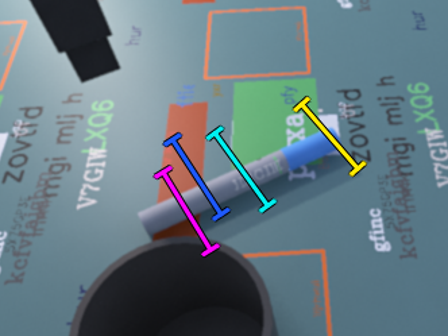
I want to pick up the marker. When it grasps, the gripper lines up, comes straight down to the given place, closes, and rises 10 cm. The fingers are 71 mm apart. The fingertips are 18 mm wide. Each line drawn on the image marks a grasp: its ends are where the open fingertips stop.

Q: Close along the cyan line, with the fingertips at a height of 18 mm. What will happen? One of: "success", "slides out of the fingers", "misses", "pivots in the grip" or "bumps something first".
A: misses
